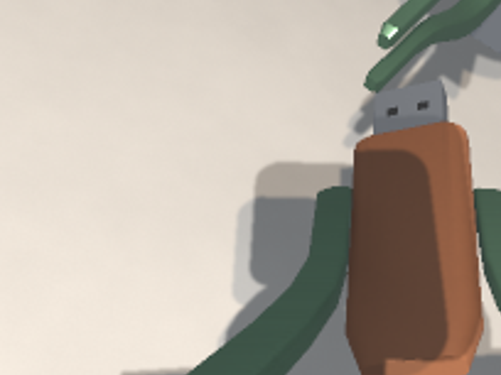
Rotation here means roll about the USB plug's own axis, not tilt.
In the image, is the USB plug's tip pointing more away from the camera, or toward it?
Away
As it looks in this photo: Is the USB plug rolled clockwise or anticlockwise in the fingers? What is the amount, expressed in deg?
Anticlockwise, 17°
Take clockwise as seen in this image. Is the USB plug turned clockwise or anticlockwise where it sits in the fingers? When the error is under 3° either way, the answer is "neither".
Anticlockwise
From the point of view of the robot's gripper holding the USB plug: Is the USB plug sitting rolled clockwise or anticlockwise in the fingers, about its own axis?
Anticlockwise
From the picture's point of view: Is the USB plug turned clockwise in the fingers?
No
